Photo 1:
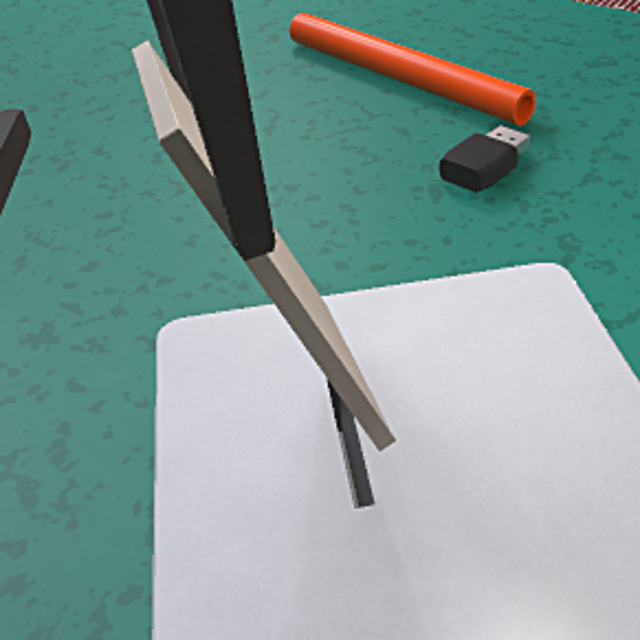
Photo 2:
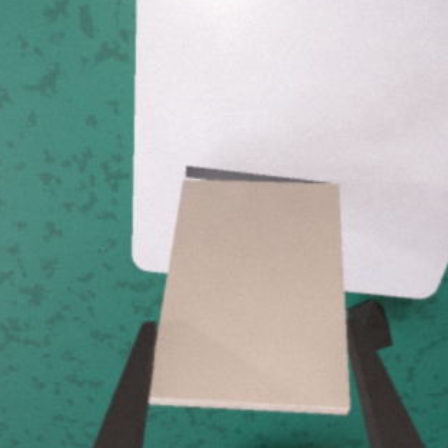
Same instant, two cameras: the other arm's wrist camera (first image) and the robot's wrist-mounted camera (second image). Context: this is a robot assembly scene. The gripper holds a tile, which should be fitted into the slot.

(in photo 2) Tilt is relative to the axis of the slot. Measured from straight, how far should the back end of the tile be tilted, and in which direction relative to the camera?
22°, toward the camera
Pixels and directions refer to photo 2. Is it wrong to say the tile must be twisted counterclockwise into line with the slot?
Yes
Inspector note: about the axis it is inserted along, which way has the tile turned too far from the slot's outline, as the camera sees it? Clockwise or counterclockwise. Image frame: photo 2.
counterclockwise
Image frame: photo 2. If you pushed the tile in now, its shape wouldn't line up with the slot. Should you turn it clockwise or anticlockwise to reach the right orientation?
Turn it clockwise.
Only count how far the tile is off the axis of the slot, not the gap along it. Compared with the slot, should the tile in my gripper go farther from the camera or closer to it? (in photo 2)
It should go farther from the camera.
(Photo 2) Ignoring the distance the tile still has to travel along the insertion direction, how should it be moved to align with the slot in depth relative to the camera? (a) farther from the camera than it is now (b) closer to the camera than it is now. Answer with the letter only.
a
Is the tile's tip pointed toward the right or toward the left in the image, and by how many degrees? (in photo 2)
Toward the right, 9°
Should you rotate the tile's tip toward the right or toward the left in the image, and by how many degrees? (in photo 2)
Toward the left, 9°
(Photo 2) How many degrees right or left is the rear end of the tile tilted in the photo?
9° left.
